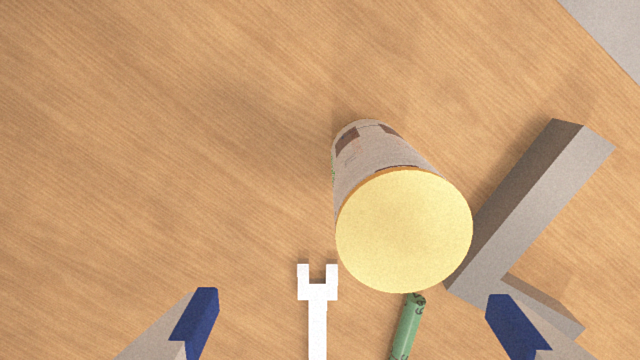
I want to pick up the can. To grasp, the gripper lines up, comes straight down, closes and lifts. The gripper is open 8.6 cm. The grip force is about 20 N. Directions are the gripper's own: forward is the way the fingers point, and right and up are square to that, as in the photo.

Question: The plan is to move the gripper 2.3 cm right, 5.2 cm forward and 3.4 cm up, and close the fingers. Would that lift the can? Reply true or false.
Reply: false

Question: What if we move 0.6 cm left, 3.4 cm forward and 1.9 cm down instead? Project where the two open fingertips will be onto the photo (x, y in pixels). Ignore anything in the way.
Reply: (230, 287) and (429, 291)

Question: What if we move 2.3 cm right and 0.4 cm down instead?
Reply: (289, 310) and (554, 317)

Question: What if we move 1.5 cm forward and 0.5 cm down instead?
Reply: (232, 285) and (465, 291)

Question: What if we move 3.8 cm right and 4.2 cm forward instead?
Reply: (334, 240) and (531, 244)
